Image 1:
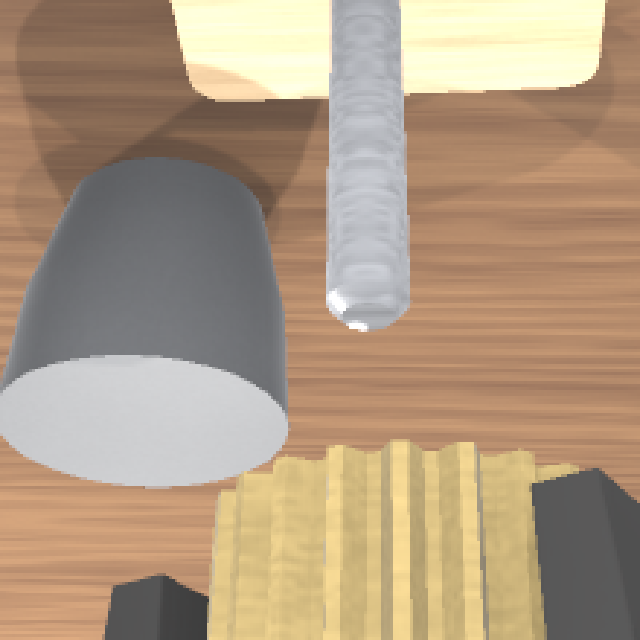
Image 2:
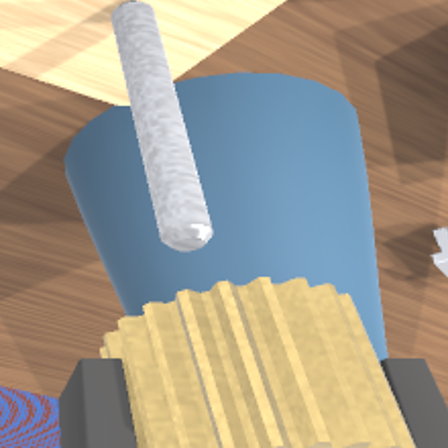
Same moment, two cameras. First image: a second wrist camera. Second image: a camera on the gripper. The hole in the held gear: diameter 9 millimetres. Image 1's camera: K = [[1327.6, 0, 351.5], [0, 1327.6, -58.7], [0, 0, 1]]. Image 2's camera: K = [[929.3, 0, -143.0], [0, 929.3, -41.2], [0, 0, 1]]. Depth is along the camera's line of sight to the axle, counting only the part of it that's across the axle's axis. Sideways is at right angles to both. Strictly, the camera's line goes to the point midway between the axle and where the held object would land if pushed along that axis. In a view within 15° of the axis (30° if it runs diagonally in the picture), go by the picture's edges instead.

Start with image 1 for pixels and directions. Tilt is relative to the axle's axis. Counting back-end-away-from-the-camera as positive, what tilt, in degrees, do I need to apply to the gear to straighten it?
-4.0 degrees

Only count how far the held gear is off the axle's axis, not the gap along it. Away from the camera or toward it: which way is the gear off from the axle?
away

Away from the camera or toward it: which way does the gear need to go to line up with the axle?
toward

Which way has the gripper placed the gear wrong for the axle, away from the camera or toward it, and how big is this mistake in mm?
Away from the camera, 4.6 mm.

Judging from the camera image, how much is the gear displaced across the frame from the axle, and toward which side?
3.2 mm toward the right

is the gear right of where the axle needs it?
yes
